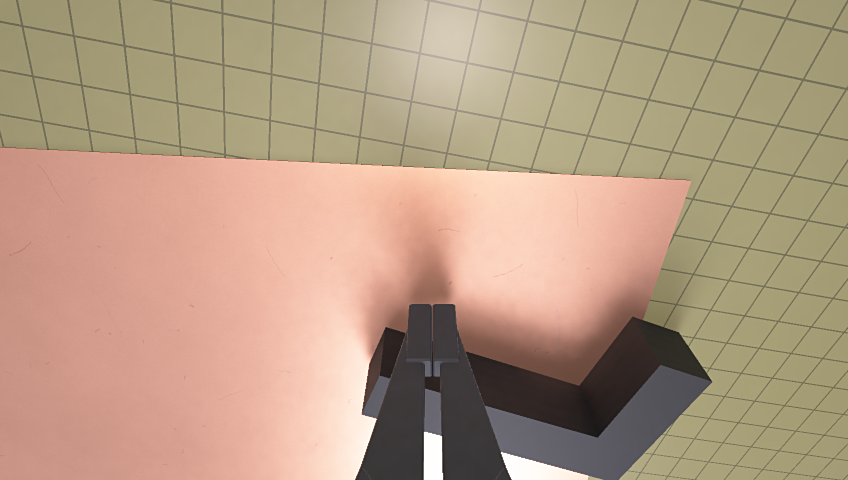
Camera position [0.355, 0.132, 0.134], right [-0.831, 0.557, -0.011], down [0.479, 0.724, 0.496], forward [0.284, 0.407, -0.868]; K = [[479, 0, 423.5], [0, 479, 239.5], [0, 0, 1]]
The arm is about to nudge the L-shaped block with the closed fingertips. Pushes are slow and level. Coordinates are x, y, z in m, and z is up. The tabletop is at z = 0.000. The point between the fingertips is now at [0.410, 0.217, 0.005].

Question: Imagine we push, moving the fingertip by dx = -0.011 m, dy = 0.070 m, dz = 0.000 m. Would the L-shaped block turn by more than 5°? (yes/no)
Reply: yes

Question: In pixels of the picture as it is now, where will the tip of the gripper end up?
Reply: [553, 418]
